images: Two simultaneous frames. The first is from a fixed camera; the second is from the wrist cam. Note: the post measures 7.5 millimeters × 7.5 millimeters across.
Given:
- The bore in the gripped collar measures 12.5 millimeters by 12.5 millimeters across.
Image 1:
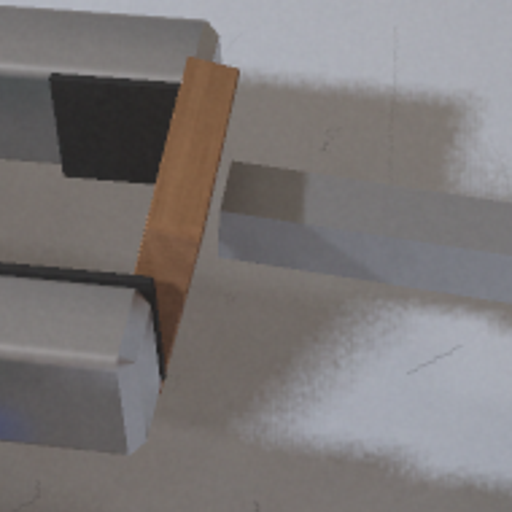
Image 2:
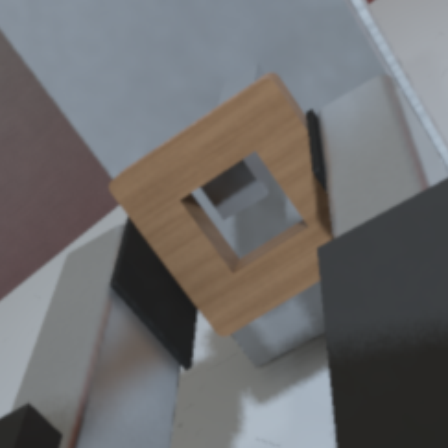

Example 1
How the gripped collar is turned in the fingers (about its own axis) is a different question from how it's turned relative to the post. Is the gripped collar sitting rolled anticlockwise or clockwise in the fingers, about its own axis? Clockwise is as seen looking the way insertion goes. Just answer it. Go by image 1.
Anticlockwise

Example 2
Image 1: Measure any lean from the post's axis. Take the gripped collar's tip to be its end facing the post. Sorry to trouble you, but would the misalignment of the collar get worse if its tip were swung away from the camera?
Yes

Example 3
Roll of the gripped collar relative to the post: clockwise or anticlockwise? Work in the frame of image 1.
Anticlockwise

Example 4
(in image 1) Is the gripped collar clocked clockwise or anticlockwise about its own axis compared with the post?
Anticlockwise

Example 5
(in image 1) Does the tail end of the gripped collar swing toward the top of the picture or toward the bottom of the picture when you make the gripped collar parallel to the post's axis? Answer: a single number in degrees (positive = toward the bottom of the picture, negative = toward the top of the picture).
5

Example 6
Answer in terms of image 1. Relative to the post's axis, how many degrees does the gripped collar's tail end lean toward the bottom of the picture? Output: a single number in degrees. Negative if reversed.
-5
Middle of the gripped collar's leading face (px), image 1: [200, 232]
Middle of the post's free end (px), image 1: [224, 208]
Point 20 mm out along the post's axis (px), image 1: [44, 181]
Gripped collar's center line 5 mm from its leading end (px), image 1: [155, 221]
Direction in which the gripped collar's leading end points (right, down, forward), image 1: [0.97, 0.24, -0.09]
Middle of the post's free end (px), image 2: [231, 187]
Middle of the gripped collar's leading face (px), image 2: [250, 201]
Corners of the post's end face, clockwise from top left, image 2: [194, 179], [238, 153], [267, 195], [223, 220]
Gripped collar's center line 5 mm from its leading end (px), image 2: [245, 211]
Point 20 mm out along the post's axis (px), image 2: [217, 252]
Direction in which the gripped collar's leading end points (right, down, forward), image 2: [0.06, -0.29, 0.95]
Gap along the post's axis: 2 mm
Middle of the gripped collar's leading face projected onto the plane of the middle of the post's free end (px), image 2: [251, 194]
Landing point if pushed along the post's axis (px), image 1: [220, 235]

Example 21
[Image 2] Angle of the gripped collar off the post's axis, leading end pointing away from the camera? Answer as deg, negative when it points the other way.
7
